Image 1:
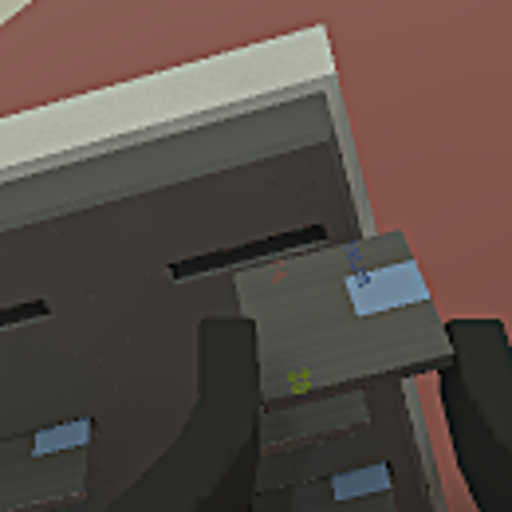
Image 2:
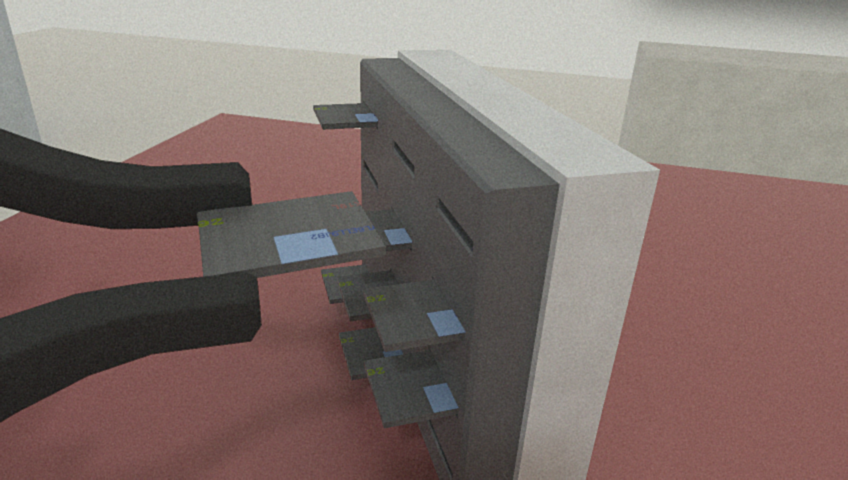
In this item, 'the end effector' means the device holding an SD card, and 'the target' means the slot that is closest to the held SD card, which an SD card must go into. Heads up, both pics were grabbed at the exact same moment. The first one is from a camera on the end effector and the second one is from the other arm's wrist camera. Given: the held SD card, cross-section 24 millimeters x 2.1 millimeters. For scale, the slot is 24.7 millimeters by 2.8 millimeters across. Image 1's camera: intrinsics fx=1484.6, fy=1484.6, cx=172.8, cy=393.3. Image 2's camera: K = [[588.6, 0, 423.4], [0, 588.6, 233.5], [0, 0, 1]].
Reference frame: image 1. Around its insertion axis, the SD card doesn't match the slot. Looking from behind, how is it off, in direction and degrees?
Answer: Clockwise by 2.5°
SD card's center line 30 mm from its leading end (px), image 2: (212, 244)
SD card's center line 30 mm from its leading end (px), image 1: (356, 374)

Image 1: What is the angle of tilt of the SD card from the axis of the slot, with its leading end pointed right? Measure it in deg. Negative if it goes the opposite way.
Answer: -3.9

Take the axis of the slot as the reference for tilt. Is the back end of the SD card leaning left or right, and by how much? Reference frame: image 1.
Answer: Right, 3.9°
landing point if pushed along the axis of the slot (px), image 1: (304, 185)
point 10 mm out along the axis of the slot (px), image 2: (412, 228)
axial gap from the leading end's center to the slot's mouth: 22.9 mm
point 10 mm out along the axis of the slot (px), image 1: (250, 285)

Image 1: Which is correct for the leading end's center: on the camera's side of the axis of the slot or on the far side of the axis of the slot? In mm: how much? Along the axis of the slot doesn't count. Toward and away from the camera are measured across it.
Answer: camera's side, 10.3 mm

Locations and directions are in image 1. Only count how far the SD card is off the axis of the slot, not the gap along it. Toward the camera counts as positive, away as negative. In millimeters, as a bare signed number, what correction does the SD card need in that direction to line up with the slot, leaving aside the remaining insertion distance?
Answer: -10.3
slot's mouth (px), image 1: (247, 254)
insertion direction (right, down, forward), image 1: [-0.01, -0.55, 0.83]

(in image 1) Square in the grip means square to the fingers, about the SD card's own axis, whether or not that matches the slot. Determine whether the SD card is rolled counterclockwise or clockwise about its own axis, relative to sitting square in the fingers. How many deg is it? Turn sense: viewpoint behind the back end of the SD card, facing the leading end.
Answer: counterclockwise, 14.3 deg
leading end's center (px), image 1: (317, 257)
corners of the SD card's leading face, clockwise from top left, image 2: (352, 190), (385, 246), (385, 255), (353, 199)
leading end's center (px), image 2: (368, 220)
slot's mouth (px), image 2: (453, 223)
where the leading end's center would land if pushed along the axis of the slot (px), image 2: (473, 210)
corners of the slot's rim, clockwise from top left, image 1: (169, 267), (321, 225), (325, 241), (174, 281)

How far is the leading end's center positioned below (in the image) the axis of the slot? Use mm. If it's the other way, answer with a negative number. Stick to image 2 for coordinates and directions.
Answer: -2.5

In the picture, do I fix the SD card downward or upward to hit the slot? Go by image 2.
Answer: Fix it downward in the picture.
